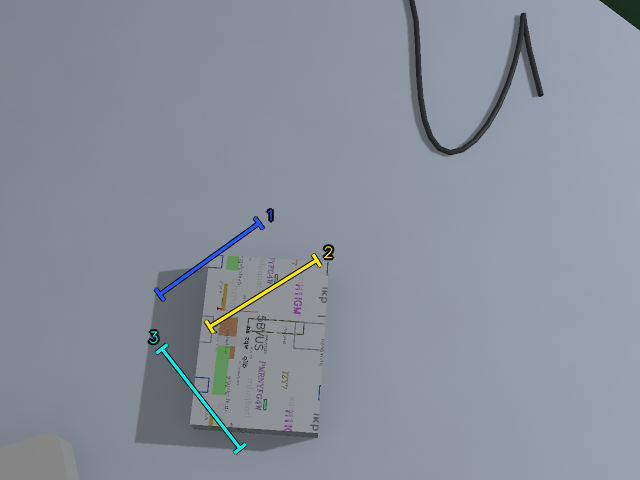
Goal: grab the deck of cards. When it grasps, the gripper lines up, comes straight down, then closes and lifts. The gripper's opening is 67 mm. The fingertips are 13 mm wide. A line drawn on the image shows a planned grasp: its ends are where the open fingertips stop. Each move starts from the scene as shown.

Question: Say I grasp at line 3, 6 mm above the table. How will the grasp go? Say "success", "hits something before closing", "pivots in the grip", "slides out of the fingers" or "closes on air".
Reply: slides out of the fingers

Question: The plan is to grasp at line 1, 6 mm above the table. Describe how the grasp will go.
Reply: It slips out as the fingers close.
